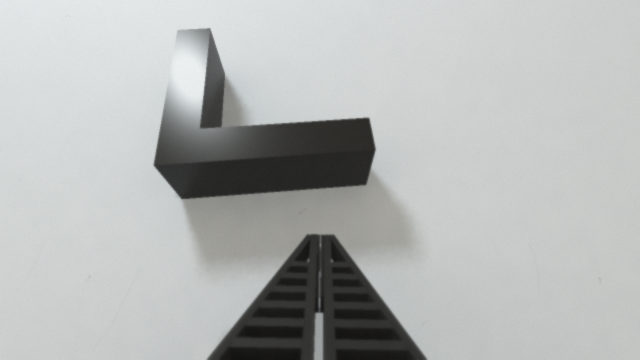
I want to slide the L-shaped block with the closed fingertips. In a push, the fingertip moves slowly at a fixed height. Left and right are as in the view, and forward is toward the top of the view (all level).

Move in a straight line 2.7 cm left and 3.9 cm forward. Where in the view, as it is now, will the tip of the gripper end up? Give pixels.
(256, 154)

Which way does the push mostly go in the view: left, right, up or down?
up

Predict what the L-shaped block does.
It slides along with almost no turn.
